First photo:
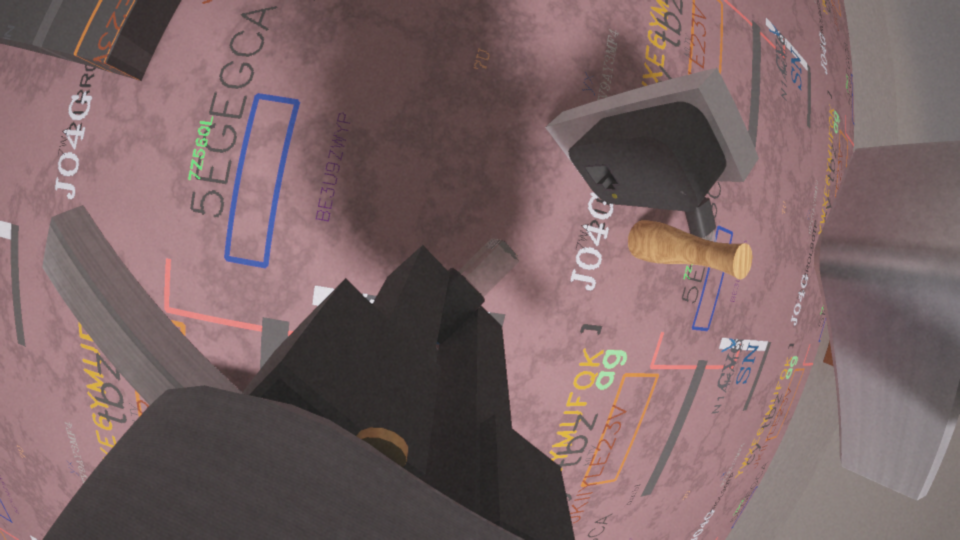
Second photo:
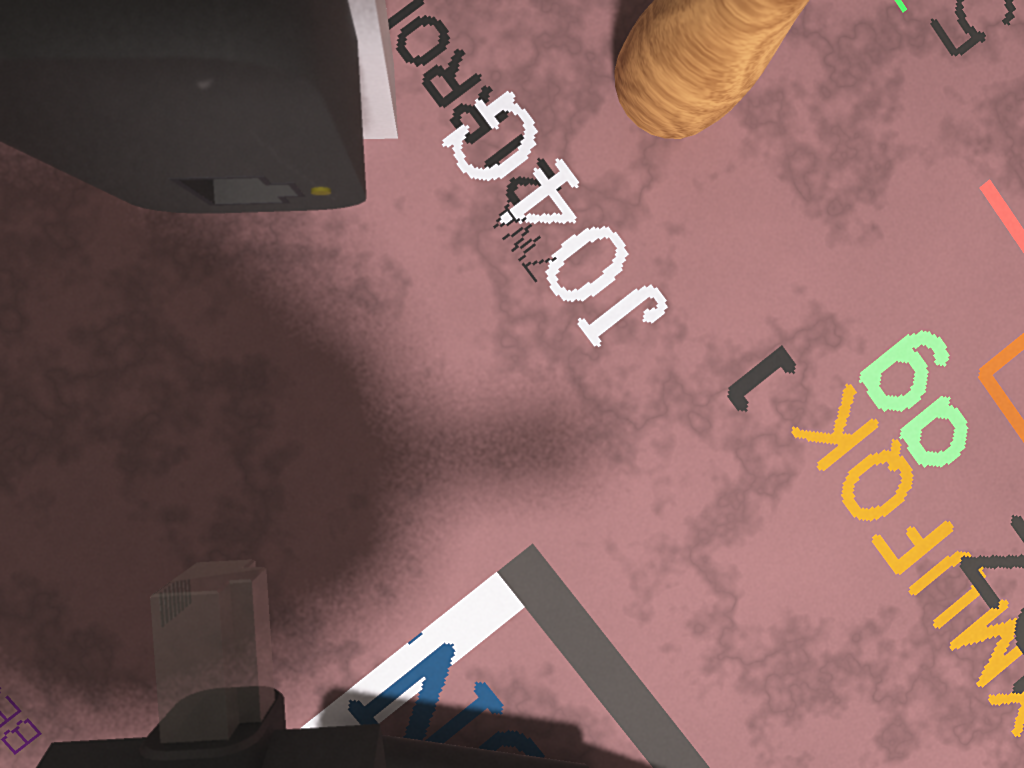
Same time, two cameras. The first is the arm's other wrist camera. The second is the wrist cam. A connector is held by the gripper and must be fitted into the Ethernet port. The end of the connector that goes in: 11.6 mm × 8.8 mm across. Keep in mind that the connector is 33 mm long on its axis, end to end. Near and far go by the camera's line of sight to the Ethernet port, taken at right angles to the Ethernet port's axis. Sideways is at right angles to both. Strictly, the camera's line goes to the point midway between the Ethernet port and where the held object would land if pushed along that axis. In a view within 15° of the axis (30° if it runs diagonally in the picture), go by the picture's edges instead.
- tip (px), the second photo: [206, 575]
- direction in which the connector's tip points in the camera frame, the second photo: [-0.05, -1.00, -0.05]
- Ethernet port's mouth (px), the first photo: [601, 175]
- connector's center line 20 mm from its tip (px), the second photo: [219, 762]
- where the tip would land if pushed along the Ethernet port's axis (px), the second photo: [180, 194]
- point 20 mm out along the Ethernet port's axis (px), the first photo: [561, 216]
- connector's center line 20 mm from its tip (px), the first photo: [456, 295]
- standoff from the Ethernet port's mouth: 39 mm
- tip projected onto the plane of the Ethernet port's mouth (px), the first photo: [590, 161]
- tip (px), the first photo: [505, 246]
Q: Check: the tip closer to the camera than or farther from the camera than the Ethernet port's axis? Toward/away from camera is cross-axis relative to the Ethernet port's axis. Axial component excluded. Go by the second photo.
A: farther
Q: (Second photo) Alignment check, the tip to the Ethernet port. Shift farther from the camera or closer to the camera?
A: closer
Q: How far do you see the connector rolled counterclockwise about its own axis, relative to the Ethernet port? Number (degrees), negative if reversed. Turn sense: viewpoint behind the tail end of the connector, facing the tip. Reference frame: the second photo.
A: 5
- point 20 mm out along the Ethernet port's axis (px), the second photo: [247, 387]
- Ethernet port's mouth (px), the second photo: [234, 191]
